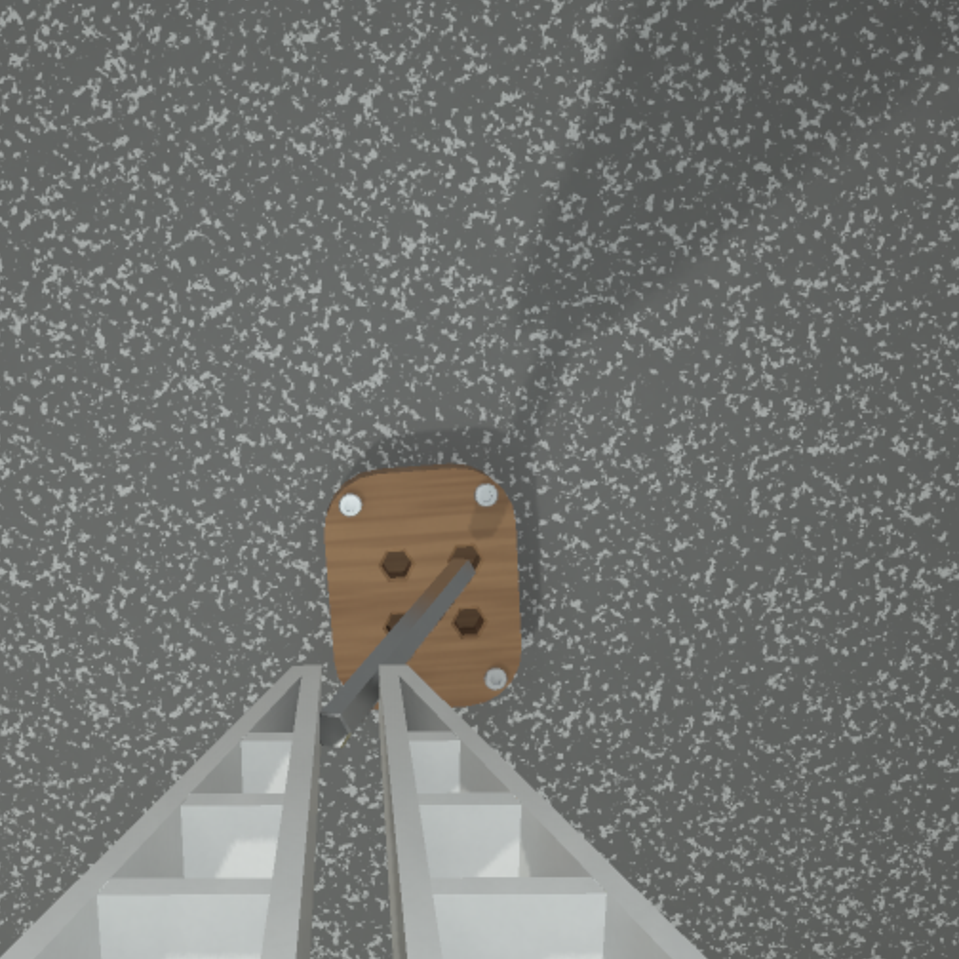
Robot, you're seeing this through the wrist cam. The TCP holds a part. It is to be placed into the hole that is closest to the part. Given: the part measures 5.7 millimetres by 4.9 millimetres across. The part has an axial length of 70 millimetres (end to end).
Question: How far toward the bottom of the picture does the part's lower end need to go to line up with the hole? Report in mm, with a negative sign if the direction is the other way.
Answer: -0.2
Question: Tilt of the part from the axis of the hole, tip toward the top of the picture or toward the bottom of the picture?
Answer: Up
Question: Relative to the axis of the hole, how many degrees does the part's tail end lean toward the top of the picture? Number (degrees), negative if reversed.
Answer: -7
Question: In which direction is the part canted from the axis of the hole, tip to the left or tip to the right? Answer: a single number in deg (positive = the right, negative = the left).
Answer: 19
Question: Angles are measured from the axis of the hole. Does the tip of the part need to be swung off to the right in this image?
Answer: No.
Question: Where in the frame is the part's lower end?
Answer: (461, 570)
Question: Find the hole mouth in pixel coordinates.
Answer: (466, 560)
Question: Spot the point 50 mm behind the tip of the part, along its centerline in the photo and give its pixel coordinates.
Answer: (377, 673)
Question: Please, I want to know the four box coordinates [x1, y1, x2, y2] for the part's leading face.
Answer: [447, 557, 475, 583]
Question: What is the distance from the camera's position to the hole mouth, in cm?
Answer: 21.6 cm
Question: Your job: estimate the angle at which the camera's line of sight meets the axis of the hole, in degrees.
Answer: 12°
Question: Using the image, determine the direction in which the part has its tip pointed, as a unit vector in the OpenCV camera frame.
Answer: [0.34, -0.30, 0.89]
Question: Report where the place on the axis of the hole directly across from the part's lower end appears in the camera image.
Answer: (471, 569)
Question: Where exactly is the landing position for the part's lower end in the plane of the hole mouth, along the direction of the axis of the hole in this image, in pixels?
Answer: (456, 561)
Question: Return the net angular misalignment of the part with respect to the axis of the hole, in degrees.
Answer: 21°
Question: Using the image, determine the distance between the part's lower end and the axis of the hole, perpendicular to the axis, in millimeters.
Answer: 1.8 mm
